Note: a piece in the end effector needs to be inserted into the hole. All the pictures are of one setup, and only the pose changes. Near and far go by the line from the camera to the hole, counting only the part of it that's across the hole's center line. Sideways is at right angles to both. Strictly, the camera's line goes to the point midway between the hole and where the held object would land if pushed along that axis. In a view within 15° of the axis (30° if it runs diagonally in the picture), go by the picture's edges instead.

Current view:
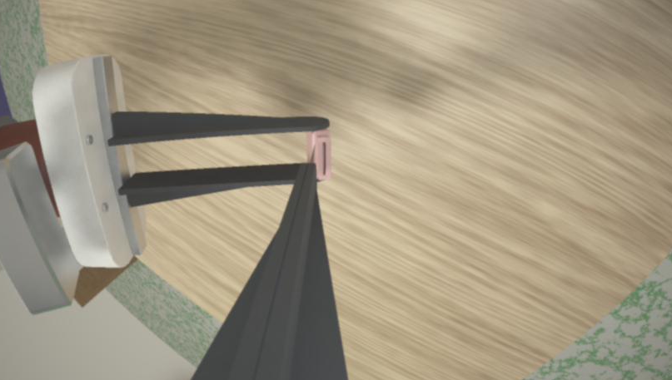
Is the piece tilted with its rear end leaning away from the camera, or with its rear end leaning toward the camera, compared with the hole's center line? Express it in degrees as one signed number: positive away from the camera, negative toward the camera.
-7.4
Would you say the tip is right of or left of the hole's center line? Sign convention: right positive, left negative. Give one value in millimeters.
-3.7
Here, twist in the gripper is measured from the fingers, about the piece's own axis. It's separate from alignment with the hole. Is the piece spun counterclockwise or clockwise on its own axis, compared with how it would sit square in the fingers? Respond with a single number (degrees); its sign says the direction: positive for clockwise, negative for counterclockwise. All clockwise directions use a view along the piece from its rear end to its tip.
0.0
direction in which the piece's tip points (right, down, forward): [0.05, -0.37, 0.93]

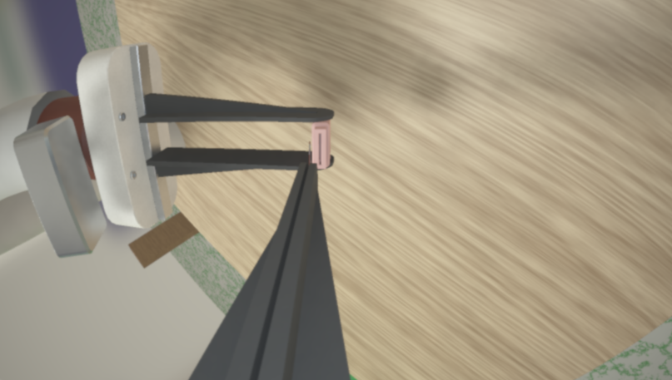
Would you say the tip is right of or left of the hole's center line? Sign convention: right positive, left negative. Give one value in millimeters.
-3.7
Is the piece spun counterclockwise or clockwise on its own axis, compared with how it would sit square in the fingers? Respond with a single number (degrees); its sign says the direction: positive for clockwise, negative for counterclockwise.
0.0
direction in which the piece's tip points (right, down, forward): [-0.02, -0.42, 0.91]

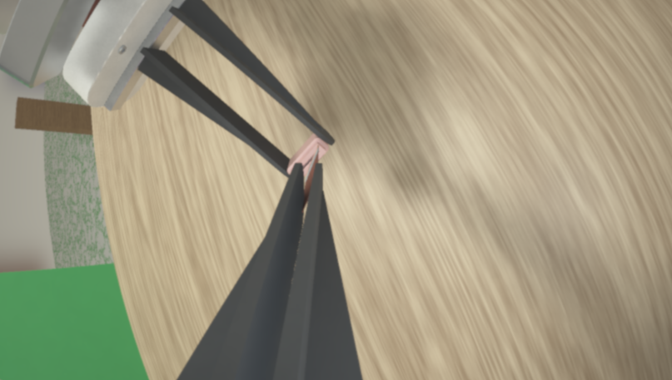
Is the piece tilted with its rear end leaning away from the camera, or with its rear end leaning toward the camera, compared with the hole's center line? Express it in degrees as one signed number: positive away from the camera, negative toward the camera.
2.4
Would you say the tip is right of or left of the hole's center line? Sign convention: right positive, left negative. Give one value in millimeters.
2.0
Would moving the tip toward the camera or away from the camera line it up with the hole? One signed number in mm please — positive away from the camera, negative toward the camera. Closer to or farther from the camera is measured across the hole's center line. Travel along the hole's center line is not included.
3.2
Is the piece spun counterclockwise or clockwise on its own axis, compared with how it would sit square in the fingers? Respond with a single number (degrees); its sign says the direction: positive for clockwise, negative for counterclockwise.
21.4
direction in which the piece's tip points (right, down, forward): [0.00, -0.37, 0.93]

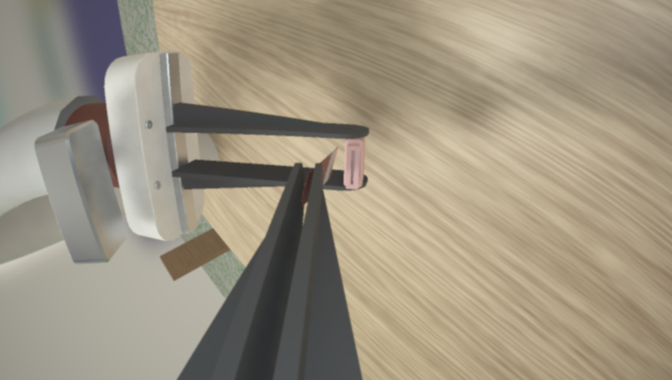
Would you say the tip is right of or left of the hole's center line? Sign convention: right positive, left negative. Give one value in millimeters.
-8.5
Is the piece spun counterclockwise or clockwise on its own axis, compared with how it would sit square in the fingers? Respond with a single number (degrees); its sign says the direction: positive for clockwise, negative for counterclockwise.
15.4
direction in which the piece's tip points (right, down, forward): [0.30, -0.33, 0.90]

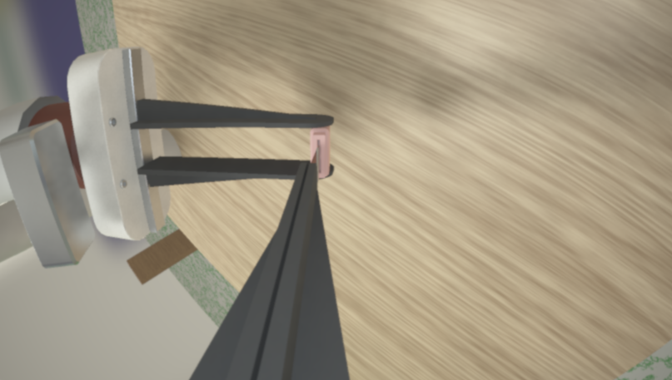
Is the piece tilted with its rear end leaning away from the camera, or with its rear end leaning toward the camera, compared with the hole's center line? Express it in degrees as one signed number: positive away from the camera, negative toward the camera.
-0.7
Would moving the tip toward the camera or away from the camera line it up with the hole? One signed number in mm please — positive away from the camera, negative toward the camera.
-2.0
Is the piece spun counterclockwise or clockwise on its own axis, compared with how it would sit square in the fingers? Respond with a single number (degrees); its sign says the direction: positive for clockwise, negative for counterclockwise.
0.0
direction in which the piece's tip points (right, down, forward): [0.10, -0.35, 0.93]

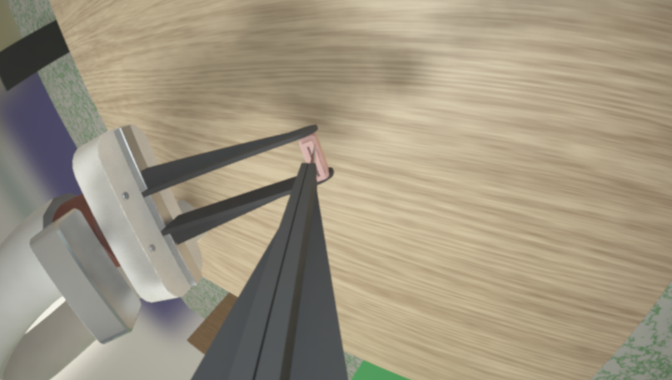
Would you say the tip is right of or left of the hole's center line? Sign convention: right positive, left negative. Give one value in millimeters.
0.8
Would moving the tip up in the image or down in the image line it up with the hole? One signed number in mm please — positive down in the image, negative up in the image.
3.4
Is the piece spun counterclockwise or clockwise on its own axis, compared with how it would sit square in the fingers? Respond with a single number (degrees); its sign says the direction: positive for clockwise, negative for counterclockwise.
0.0
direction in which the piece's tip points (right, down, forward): [0.05, -0.37, 0.93]

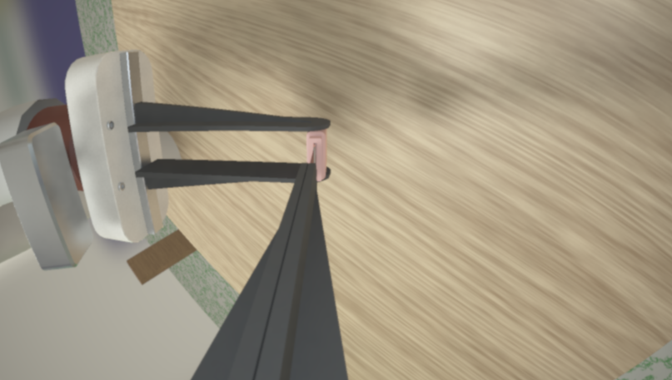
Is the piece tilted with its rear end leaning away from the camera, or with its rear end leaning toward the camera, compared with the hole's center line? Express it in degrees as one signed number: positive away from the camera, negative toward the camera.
0.0
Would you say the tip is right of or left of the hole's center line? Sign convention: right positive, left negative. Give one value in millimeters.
0.0
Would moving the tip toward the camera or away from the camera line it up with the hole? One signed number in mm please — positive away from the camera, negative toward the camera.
0.0
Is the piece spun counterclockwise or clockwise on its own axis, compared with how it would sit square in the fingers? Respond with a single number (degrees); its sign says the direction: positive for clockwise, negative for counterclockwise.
0.0
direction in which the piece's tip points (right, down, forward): [0.05, -0.37, 0.93]

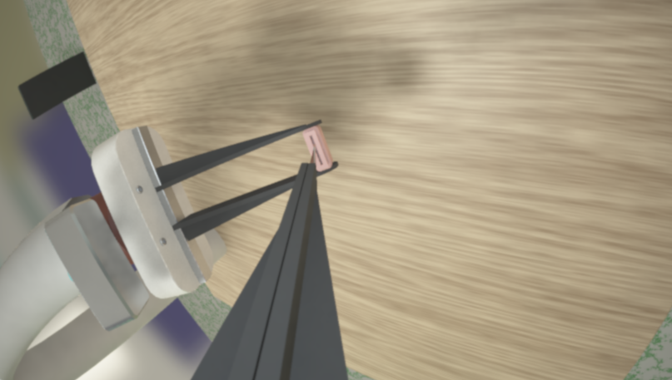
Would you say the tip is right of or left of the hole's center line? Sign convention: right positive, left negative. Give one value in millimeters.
0.9
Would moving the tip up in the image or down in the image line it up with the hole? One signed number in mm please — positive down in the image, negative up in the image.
-2.2
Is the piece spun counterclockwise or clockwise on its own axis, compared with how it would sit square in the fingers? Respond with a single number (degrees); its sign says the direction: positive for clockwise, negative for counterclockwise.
0.0
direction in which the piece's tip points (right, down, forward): [0.05, -0.37, 0.93]
